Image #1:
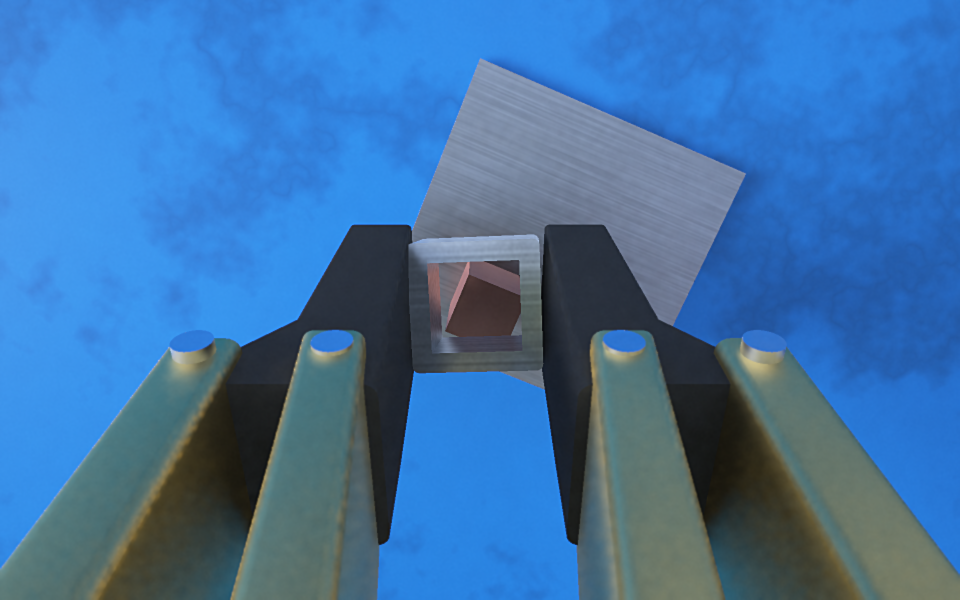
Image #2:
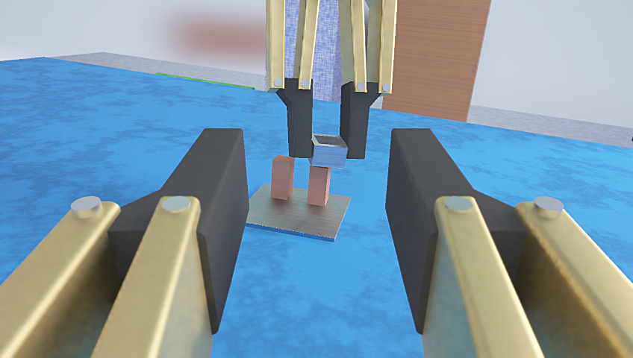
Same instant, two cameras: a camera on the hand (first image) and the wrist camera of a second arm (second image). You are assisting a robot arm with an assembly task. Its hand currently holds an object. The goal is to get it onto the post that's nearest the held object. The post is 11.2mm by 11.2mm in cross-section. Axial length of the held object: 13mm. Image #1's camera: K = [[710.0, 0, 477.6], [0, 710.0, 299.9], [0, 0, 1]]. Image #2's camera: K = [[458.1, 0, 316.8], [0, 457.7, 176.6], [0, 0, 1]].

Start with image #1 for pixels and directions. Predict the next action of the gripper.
Tilt the object's tail end 4° right and 3° toward the bottom of the picture, pivoting on its leading end. Turn it 25° clockwise, as seen from its tail end. Shift the object 4 mm toward the bottom of the picture. Then guide it straight on.
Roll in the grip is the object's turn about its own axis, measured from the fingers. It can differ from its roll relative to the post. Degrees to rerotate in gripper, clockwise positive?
+2°
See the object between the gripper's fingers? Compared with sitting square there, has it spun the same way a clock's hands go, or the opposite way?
It has spun the opposite way to a clock's hands, by 2°.
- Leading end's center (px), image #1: x=480, y=295
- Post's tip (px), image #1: x=485, y=314
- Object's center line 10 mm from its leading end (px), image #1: x=476, y=304
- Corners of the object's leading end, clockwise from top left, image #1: x=419, y=238, x=538, y=234, x=542, y=352, x=425, y=355
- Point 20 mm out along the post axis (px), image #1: x=487, y=343
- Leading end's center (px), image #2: x=324, y=160
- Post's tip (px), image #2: x=320, y=164
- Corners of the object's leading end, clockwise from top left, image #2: x=304, y=152, x=336, y=155, x=344, y=168, x=311, y=166
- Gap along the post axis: 4 mm
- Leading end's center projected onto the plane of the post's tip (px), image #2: x=323, y=167
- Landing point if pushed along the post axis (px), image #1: x=480, y=291
